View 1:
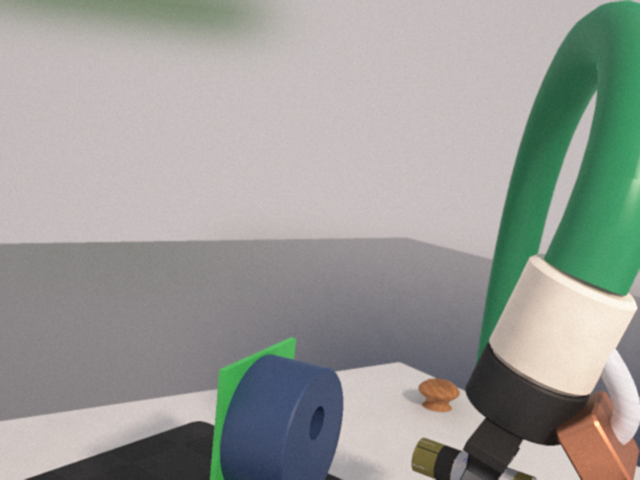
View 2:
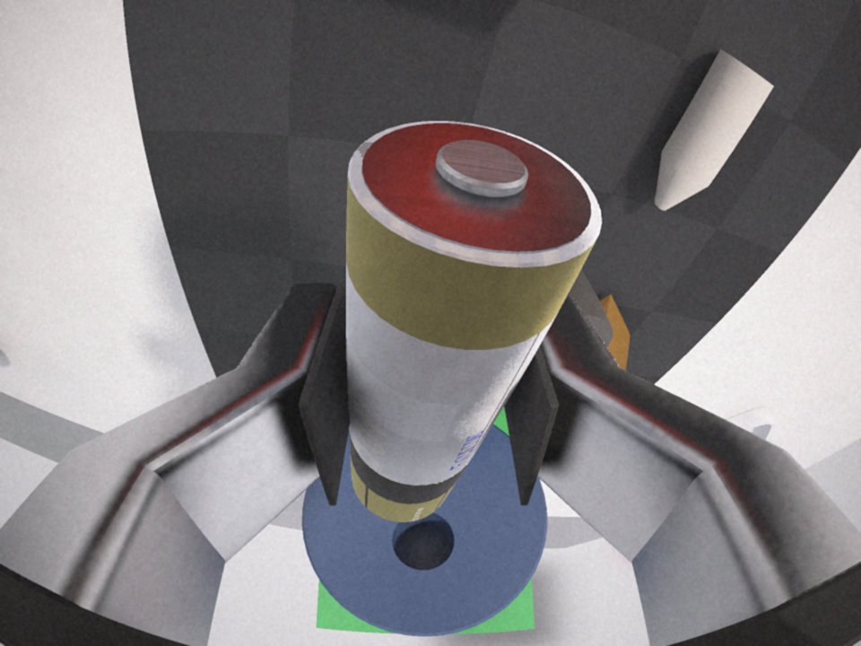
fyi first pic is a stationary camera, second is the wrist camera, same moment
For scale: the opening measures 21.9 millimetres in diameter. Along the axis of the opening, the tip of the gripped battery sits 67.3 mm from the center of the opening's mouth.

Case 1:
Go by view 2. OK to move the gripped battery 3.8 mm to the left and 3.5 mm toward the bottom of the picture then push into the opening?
No. That move goes the wrong way. Tilt the gripped battery's rear end 8° to the left, pivoting on its tip. Move the gripped battery 3.8 mm to the right and 3.5 mm toward the bottom of the picture. Then guide it straight in.
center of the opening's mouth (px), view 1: (316, 422)
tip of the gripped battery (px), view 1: (418, 454)
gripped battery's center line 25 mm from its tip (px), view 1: (456, 468)
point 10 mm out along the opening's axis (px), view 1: (331, 426)
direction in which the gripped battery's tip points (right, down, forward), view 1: [-0.83, -0.19, 0.53]
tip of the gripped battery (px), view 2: (401, 474)
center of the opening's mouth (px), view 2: (423, 540)
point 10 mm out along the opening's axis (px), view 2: (422, 535)
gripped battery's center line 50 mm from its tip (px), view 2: (440, 327)
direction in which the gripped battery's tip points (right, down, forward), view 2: [-0.14, 0.63, 0.77]
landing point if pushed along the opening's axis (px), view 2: (412, 530)
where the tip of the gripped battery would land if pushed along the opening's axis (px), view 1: (319, 426)

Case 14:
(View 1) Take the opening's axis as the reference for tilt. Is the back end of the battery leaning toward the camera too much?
Yes

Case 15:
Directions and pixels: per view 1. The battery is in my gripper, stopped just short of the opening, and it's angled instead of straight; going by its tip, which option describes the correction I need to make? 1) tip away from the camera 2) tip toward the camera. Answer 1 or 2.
2
